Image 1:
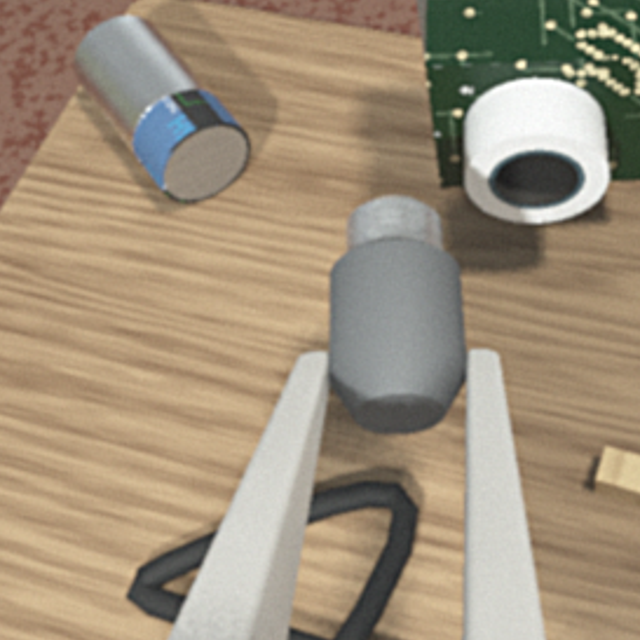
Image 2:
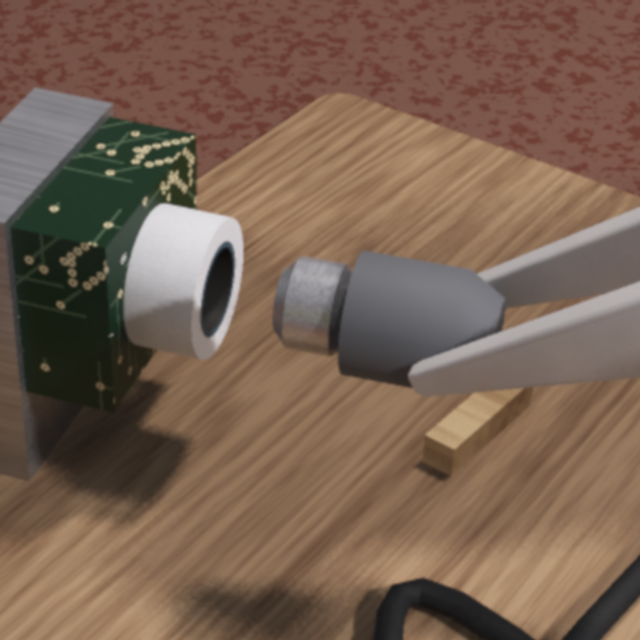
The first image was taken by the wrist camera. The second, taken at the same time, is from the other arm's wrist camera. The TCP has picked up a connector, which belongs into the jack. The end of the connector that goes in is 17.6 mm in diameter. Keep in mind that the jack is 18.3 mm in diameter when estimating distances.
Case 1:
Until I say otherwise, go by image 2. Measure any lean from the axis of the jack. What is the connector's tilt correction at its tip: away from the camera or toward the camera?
The tip needs 3° away from the camera.
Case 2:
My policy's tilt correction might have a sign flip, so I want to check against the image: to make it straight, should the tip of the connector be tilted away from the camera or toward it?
The tip should be tilted away from the camera.
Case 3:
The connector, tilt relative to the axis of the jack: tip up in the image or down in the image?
Down
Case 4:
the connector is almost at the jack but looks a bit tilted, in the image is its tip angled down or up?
its tip is angled down.
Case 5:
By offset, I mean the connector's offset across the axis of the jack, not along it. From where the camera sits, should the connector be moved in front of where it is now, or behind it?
behind
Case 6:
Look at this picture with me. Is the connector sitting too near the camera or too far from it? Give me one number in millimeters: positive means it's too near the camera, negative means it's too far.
+34.7 mm
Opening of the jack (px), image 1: (536, 180)
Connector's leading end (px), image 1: (393, 215)
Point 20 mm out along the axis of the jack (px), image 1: (540, 258)
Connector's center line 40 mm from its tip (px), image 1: (399, 407)
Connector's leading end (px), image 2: (281, 300)
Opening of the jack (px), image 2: (218, 289)
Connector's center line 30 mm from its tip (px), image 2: (437, 328)
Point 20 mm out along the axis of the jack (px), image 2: (307, 309)
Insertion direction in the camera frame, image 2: [-0.95, -0.23, 0.20]
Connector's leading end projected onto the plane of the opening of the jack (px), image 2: (166, 274)
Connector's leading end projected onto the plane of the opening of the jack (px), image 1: (397, 120)
